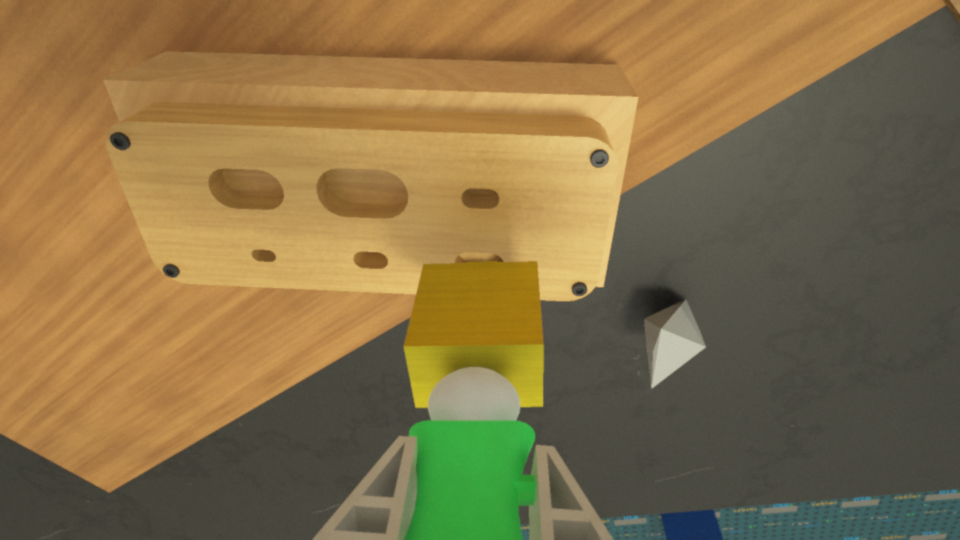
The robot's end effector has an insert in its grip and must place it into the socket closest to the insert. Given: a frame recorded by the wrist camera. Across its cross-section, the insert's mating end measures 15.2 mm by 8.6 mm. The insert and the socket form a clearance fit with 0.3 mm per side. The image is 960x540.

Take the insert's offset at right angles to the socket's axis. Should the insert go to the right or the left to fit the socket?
It should go to the left.

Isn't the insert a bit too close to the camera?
Yes

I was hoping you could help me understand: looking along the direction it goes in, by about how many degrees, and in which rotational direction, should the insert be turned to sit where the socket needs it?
4° clockwise

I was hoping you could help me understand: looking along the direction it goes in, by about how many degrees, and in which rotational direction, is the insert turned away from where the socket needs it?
4° counterclockwise

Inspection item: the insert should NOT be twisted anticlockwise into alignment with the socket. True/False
True

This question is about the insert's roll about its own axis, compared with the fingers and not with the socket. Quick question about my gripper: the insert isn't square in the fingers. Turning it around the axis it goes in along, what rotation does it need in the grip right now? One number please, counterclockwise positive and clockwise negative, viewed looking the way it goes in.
-6°
